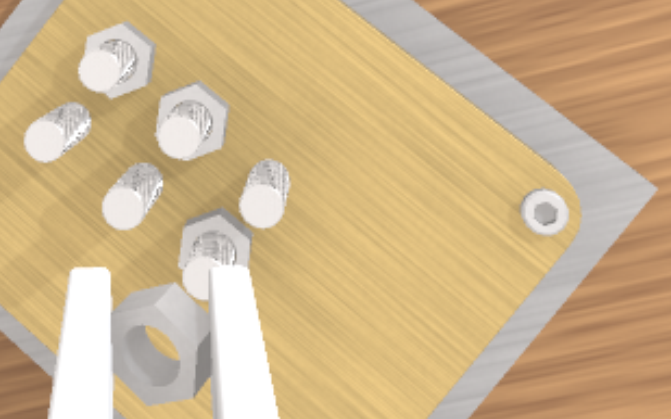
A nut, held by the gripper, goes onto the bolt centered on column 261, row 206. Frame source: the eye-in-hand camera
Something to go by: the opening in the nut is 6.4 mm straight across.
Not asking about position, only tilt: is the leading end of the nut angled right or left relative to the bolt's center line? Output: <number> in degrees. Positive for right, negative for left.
17
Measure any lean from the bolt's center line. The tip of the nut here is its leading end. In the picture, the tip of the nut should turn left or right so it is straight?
left
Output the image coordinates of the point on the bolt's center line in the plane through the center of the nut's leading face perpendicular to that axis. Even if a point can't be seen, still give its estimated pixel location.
(237, 287)
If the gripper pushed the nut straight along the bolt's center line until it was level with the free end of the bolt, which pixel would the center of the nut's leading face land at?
(211, 239)
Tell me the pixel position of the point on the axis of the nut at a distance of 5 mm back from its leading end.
(151, 355)
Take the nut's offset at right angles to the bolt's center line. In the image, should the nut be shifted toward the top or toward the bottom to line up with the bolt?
Toward the top
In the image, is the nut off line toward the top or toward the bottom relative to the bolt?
Toward the bottom
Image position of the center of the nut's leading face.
(172, 330)
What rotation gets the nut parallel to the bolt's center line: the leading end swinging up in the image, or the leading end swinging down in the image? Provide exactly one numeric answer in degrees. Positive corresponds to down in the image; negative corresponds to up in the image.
12
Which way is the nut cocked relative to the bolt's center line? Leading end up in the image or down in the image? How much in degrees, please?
12 degrees up
